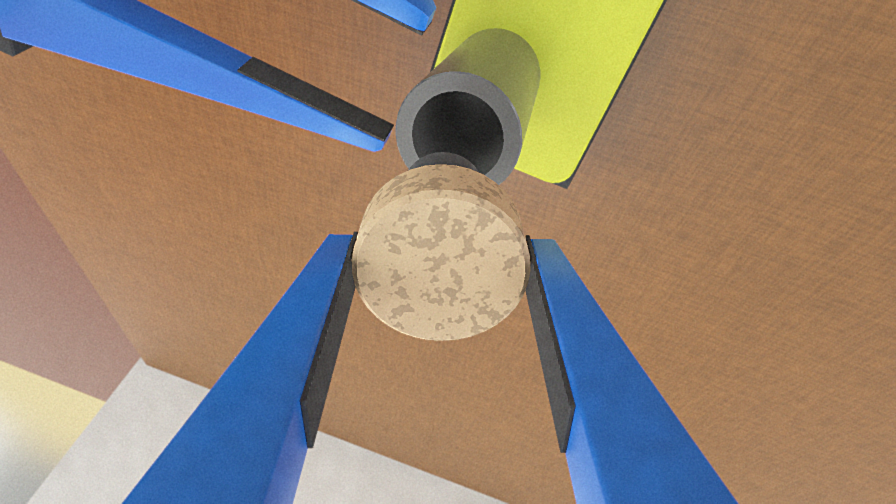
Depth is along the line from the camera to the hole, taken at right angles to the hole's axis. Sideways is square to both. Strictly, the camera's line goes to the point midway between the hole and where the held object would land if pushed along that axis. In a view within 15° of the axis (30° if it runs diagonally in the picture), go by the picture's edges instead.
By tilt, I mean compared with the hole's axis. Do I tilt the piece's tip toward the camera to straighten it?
Yes.

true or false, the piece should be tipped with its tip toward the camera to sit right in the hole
true

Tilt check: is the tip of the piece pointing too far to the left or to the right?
left

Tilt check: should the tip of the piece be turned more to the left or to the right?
right

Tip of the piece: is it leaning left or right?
Left.

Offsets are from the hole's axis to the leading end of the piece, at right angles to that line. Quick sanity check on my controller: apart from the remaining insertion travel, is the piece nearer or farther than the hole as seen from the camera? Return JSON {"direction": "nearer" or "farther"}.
{"direction": "farther"}

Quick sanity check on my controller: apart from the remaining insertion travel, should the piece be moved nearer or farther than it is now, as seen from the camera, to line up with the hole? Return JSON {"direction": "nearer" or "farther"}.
{"direction": "nearer"}

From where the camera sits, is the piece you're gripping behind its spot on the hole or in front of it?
Behind
